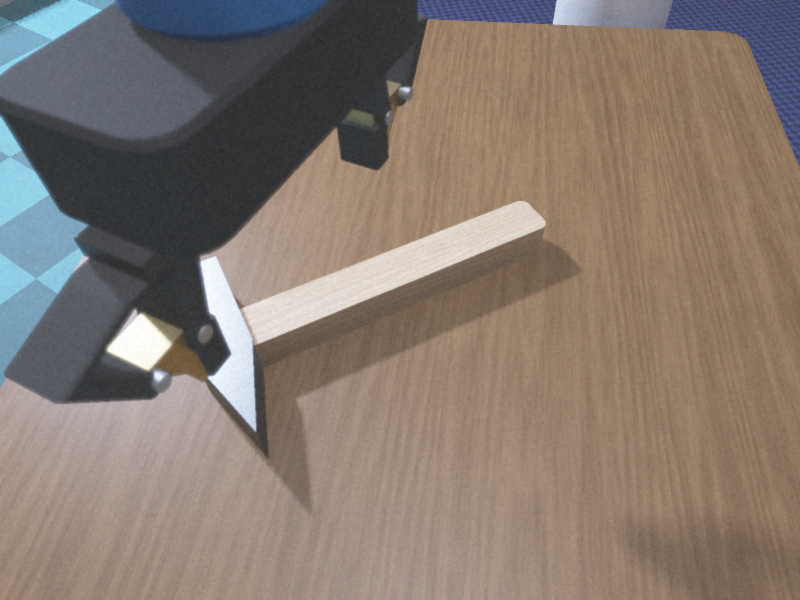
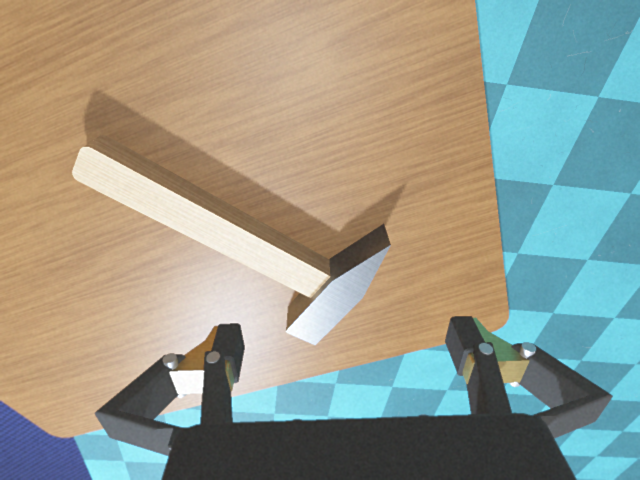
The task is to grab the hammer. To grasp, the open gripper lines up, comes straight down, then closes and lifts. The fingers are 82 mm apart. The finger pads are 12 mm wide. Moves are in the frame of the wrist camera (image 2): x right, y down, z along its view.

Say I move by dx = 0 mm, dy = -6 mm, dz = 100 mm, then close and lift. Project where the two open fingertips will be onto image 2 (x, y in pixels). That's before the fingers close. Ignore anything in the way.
(274, 287) and (396, 283)

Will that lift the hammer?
Yes.

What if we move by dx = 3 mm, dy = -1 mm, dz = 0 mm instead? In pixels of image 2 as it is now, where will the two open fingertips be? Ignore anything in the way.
(251, 332) and (454, 325)
